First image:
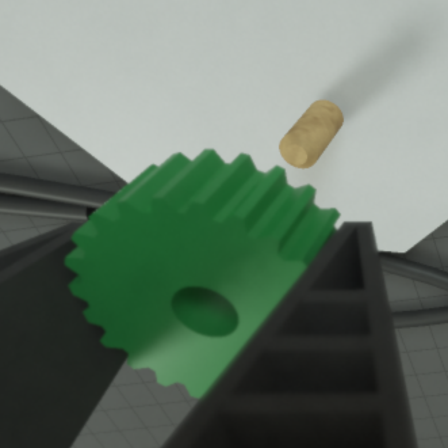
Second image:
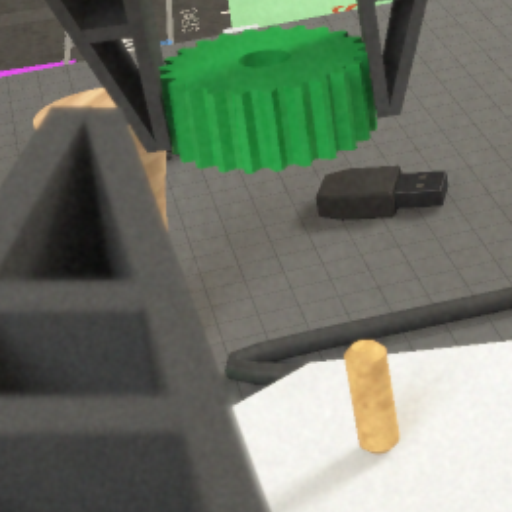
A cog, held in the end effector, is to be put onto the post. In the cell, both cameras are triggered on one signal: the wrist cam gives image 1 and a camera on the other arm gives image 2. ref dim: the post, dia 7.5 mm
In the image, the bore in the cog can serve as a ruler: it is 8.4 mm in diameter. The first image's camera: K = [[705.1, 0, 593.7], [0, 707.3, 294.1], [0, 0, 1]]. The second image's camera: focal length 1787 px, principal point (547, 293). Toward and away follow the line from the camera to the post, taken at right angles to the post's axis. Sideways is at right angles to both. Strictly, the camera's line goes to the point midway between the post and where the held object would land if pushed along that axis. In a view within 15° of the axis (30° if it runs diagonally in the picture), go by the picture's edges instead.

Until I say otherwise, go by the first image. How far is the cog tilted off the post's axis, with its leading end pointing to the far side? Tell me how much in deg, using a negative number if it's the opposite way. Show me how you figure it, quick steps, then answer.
If it were straight, the cog would be seen about 41° from end-on
It's seen about 43° from end-on
Its rear end leans 43 - 41 = 2° to the far side, so its leading end points to the near side
Answer: -2
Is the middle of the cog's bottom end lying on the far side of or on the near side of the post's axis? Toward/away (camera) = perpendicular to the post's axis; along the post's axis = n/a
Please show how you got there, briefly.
The first image: leading end at (247, 256), post at (295, 154)
The second image: leading end at (275, 133), post at (363, 345)
Let g be the gap along the axis, d the offset away from the first image's camera, and s the offset to the right in the first image
s ≈ 3.5 mm
In the first image it looks 15.8 mm out along the axis: 0.54 g + 0.84 d - 0.02 s = 15.8
In the second image it looks 36.3 mm out along the axis: 0.88 g + 0.35 d + 0.32 s = 36.3
Solving: g = 43.6 mm, d = -9.1 mm
Answer: Near side
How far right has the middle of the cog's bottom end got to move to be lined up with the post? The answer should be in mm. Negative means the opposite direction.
-3.5
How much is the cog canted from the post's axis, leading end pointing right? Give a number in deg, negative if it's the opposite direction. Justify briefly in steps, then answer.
Leading end at (247, 256)
10 mm back along its center line: (215, 299)
If it were straight, that would be at (217, 298)
The difference has a component of 1.3 px left
At about 8.31 px/mm, that's 1.3 / 8.31 = 0.2 mm
Its rear end leans asin(0.2 / 10) = 1° that way, so its leading end points right
Answer: 1
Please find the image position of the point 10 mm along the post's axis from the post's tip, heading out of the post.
(277, 177)
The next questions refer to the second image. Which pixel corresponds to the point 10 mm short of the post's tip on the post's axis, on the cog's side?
(355, 295)
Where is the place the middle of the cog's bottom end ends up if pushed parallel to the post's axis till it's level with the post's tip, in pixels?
(316, 364)
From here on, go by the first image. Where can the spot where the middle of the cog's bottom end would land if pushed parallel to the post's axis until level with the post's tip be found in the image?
(335, 134)
